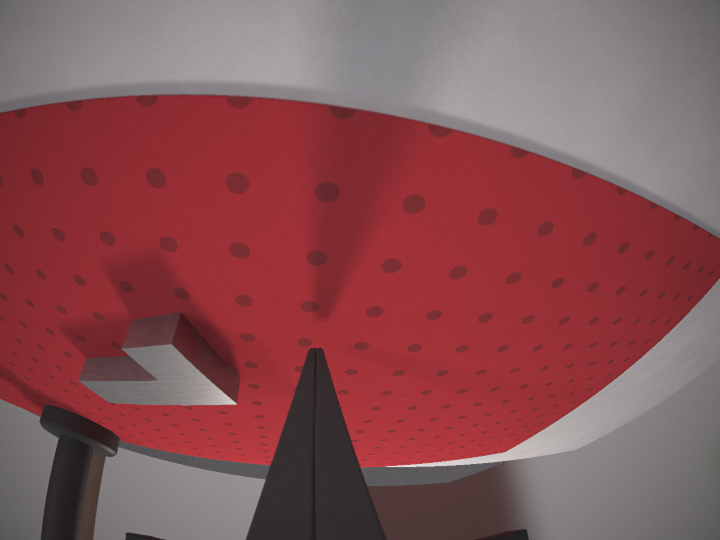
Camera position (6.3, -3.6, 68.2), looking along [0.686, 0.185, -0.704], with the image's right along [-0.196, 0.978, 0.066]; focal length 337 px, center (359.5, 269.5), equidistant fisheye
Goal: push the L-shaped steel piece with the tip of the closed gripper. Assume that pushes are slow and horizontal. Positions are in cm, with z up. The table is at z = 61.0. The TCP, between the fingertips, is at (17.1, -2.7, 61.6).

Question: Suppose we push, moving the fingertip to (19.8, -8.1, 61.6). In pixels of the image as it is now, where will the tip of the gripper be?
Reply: (190, 370)

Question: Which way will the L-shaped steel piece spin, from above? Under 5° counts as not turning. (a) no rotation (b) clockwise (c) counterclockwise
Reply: a

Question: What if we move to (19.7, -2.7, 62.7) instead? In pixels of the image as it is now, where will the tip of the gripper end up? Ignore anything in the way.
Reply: (310, 404)

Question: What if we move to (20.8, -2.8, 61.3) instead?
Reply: (305, 385)

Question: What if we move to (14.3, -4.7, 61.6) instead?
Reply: (258, 297)

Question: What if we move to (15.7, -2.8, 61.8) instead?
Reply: (315, 332)

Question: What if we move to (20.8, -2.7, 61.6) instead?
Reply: (309, 391)

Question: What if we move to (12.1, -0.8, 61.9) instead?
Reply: (407, 265)

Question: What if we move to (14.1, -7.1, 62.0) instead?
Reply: (181, 294)

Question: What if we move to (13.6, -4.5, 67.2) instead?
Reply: (244, 487)
